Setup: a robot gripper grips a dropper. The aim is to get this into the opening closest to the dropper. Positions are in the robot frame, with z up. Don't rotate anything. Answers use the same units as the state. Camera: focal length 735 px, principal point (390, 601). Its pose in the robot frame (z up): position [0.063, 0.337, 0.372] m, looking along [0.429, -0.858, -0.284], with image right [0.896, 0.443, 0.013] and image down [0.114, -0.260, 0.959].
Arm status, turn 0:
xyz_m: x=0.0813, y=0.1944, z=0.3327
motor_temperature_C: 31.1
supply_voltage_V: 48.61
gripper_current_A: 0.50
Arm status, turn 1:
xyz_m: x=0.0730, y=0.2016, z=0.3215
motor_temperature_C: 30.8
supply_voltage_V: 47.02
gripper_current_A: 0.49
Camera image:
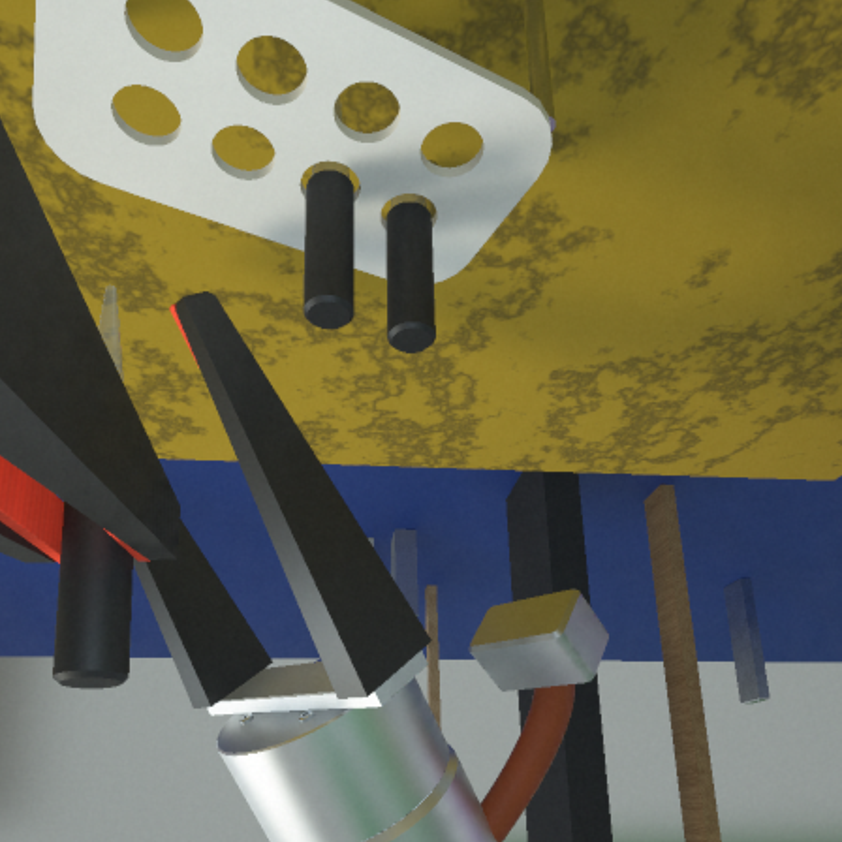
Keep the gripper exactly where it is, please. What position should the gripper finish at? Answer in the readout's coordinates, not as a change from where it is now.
x=0.0730, y=0.2016, z=0.3215
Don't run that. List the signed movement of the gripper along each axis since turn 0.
x=-0.0083, y=0.0072, z=-0.0112
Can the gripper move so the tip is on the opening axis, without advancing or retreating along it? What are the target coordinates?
x=0.0764, y=0.1991, z=0.3215
